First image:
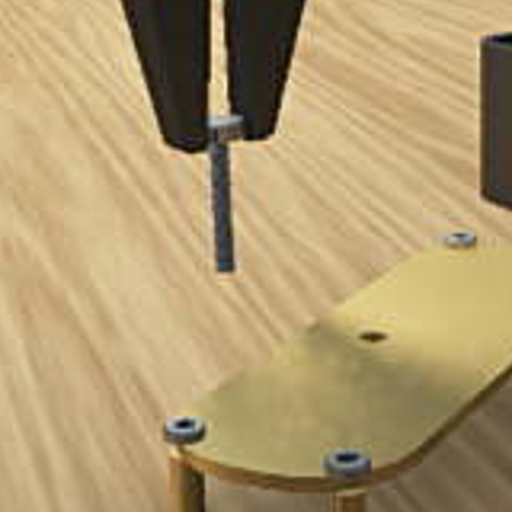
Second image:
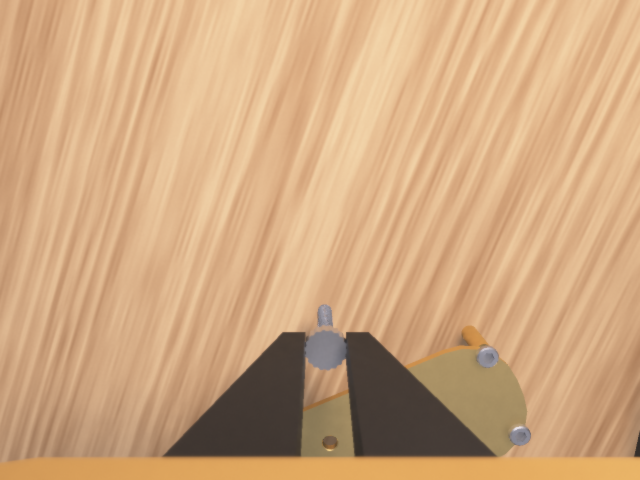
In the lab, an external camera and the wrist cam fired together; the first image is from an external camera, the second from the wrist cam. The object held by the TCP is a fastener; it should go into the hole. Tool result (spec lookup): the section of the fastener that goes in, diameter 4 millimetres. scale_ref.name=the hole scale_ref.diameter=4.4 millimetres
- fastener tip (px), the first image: (225, 271)
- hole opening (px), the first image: (373, 336)
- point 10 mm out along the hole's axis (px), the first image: (372, 279)
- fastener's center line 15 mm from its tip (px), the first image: (221, 193)
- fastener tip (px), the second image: (324, 310)
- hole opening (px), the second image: (330, 443)
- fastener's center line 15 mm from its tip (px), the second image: (325, 329)
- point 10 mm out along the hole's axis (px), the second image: (330, 463)
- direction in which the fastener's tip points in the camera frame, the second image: [0.00, -0.18, 0.98]
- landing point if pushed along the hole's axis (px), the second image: (324, 309)
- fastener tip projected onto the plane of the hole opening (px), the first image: (225, 278)

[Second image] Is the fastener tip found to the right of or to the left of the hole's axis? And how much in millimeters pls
left, 0.4 mm

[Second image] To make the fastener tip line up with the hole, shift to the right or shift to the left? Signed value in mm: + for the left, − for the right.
-0.4

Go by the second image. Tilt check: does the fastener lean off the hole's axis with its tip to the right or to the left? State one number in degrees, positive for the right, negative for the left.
0

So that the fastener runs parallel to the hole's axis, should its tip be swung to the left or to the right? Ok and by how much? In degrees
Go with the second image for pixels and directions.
0°

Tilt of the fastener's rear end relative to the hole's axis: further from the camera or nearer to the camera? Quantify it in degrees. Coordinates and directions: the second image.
nearer, 1°

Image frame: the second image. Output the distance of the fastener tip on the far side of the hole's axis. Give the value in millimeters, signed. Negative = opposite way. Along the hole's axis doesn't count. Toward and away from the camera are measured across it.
-41.3

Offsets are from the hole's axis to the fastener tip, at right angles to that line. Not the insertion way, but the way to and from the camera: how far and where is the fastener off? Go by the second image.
41.3 mm too close to the camera
